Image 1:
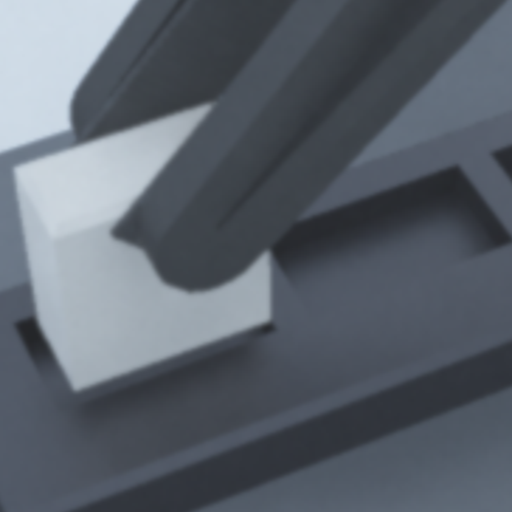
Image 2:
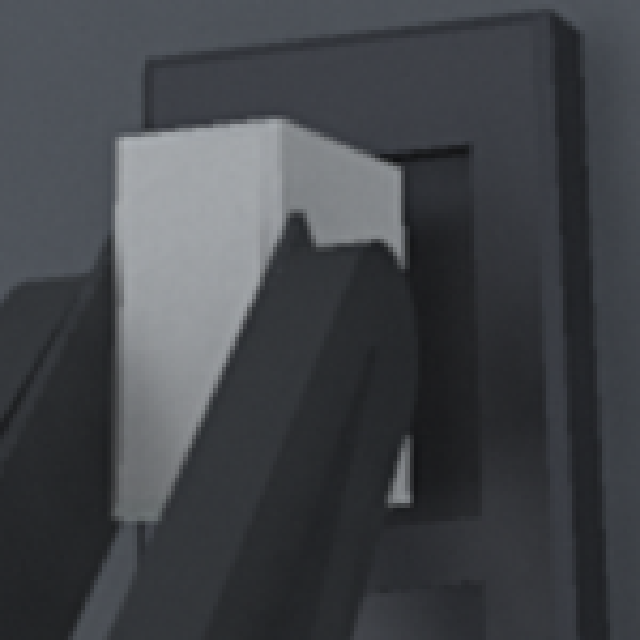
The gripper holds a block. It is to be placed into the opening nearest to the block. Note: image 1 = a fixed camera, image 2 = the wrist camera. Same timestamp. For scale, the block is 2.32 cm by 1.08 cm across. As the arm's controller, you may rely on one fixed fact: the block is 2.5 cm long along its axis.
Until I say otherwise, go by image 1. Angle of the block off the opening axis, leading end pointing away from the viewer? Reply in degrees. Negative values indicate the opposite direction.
0
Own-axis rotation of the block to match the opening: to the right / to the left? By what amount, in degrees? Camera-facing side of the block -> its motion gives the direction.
0°
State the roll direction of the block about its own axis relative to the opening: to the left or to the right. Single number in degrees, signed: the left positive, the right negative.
0
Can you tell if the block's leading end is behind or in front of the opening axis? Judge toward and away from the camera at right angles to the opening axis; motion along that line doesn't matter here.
In front
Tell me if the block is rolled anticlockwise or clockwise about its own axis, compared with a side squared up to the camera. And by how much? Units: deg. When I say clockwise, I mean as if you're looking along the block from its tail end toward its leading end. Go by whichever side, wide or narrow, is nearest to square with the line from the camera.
Anticlockwise, 19°
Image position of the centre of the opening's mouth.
(144, 326)
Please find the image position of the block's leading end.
(154, 326)
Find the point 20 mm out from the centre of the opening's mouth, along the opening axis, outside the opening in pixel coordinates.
(131, 200)
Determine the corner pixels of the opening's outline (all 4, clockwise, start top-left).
(12, 323), (225, 246), (277, 330), (58, 412)
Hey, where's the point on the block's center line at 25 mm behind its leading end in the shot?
(140, 160)
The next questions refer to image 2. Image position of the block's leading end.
(336, 341)
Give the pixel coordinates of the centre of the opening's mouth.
(382, 335)
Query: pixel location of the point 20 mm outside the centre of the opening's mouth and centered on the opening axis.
(276, 310)
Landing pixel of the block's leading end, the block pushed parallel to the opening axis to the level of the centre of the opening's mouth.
(348, 344)
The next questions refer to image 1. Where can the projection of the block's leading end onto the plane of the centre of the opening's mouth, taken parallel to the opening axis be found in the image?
(156, 341)
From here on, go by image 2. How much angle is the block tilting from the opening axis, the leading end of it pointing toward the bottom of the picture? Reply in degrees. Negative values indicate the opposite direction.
0
